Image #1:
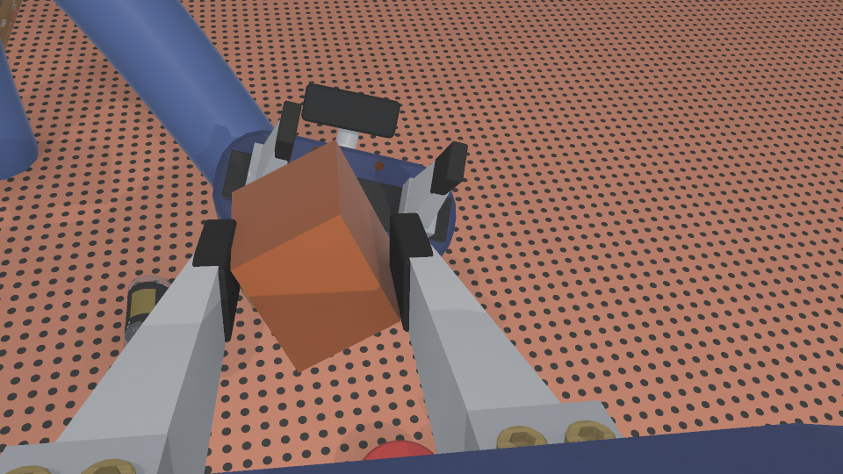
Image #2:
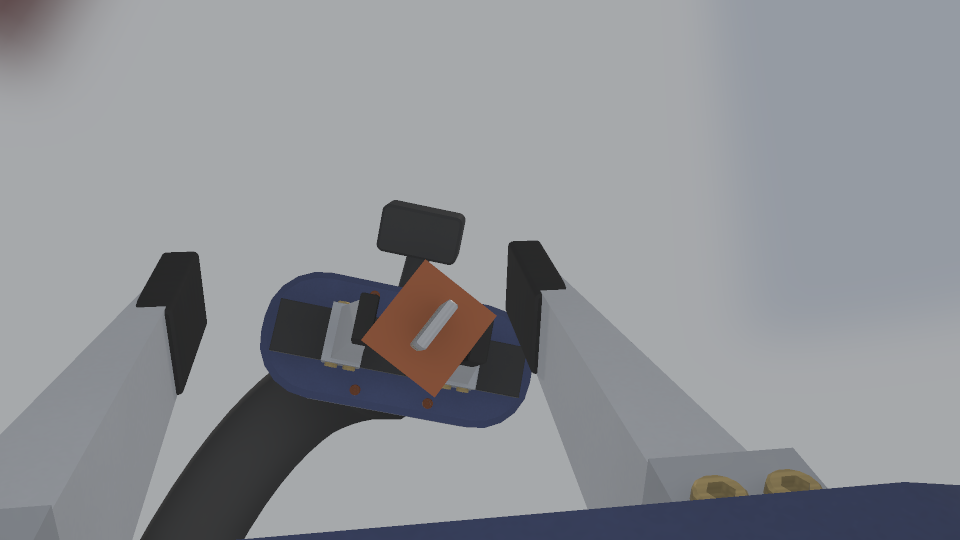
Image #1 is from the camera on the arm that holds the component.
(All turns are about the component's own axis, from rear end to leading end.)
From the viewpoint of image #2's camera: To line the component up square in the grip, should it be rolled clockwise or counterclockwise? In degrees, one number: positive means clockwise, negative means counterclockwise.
-27
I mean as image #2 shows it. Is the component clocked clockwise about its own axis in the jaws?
Yes
